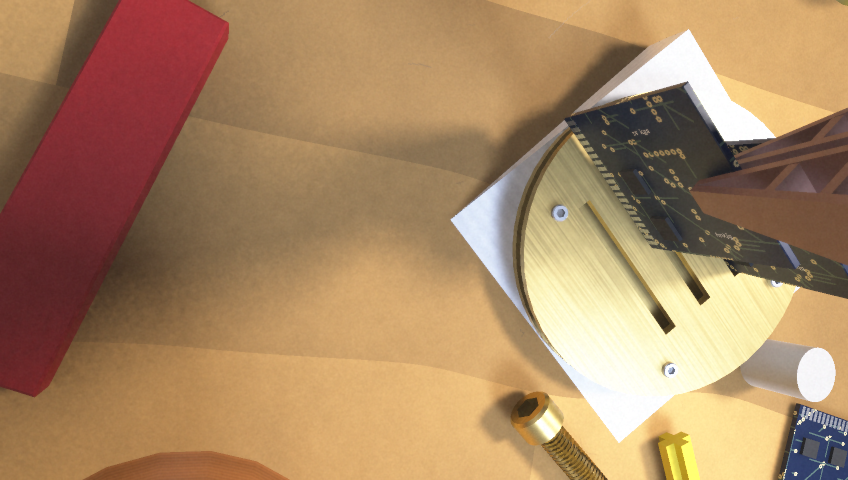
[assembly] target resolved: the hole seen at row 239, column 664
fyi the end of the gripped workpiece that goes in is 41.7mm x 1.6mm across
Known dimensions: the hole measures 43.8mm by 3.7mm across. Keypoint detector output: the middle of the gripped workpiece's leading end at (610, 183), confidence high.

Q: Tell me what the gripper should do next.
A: Tilt the gripped workpiece's rear end 3° toward the bottom of the picture and 3° to the near side, pivoting on its leading end. Move the gripped workpiece 12.7 mm toward the bottom of the picture and 18.8 mm to the far side. Then slide it straight in.

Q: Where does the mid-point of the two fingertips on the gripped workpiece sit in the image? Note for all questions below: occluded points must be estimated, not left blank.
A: (710, 187)

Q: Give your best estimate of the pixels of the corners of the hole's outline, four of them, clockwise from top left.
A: (615, 178), (626, 169), (710, 297), (700, 305)

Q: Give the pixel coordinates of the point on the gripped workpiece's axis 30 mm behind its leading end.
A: (692, 180)

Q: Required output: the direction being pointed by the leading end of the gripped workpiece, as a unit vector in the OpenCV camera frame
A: [-0.23, -0.08, 0.97]

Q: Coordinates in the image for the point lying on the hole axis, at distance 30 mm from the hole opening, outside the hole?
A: (748, 256)

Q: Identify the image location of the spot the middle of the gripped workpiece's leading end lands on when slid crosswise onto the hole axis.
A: (668, 240)

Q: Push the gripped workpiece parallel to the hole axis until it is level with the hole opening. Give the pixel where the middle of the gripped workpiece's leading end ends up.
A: (607, 183)

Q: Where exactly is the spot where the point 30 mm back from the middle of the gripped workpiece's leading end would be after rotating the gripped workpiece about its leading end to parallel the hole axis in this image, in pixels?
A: (685, 186)
